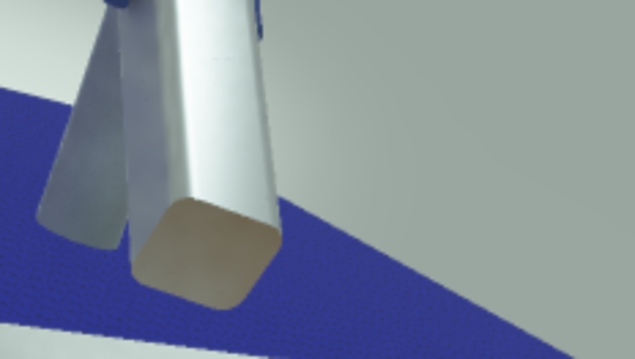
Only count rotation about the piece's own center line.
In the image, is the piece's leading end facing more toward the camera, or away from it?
toward
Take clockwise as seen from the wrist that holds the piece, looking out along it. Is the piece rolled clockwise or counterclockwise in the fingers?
counterclockwise
